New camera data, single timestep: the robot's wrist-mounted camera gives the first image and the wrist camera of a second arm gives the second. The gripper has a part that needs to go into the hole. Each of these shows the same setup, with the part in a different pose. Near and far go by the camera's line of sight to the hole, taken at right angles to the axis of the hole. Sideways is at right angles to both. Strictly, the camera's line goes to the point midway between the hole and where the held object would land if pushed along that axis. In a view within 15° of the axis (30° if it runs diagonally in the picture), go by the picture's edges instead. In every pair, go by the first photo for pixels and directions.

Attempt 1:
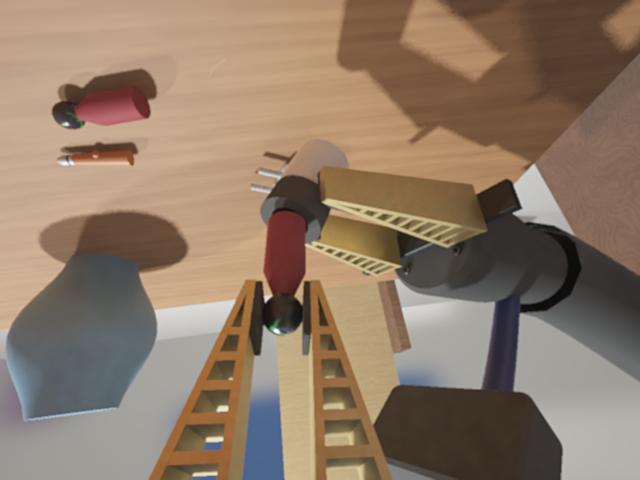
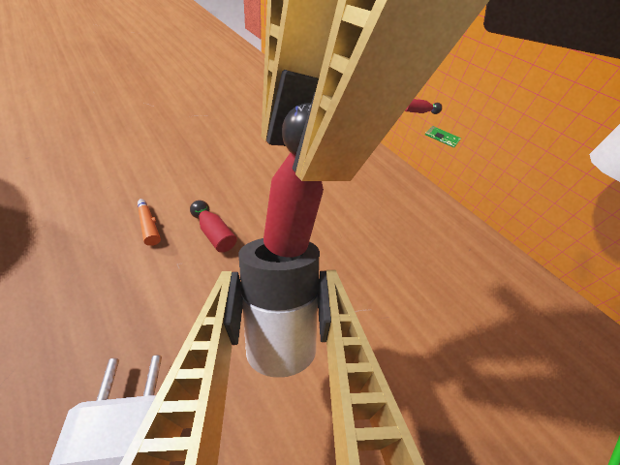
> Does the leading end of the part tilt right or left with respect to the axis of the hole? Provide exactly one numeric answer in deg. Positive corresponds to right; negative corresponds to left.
-21
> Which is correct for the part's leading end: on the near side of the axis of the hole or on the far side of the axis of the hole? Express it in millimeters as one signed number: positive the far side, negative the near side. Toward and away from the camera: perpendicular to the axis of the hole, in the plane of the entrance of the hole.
-2
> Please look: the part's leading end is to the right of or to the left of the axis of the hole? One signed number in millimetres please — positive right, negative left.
-1
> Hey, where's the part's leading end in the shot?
[286, 223]

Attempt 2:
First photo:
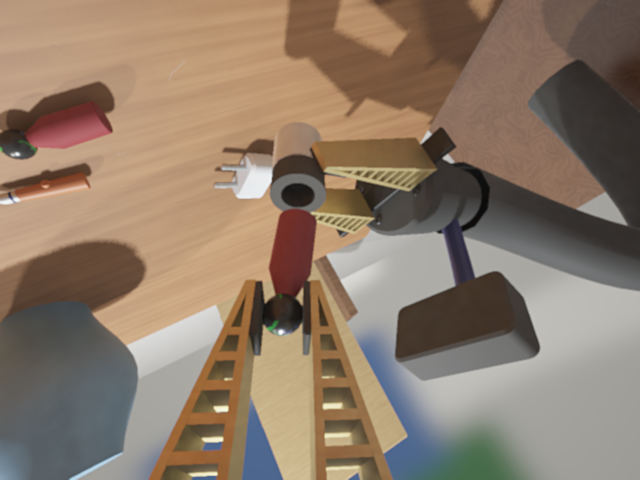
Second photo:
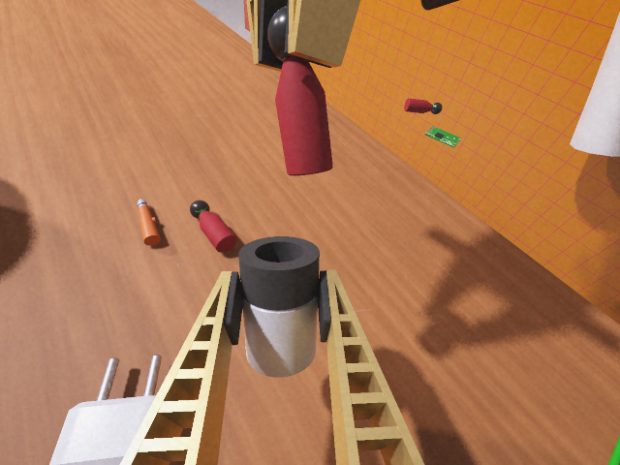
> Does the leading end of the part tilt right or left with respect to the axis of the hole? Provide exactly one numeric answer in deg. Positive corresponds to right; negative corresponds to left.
7
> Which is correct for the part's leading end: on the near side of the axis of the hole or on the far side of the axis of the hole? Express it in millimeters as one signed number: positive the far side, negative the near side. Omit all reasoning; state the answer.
-12
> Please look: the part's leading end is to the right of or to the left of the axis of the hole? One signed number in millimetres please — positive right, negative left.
0
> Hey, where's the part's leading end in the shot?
[298, 219]
